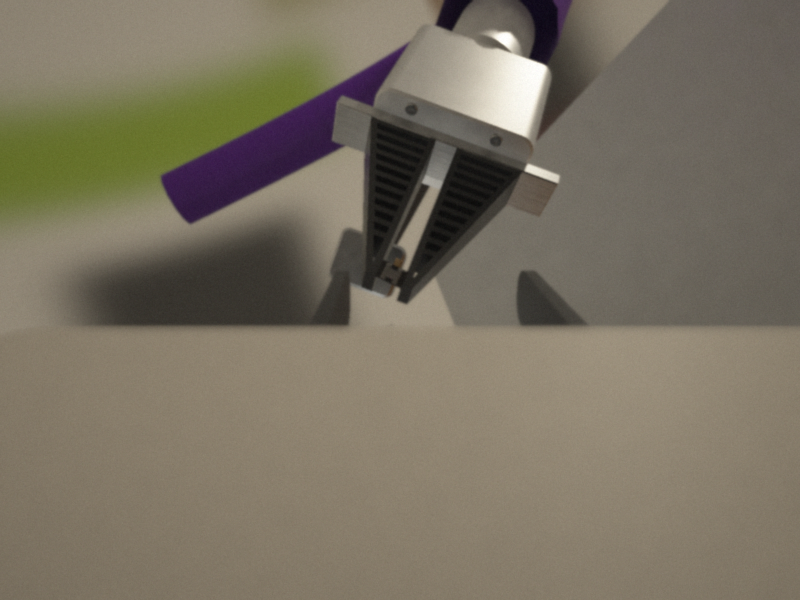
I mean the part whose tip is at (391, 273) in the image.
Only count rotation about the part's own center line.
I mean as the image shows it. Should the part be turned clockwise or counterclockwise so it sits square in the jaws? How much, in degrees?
counterclockwise, 6°
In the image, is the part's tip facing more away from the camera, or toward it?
toward
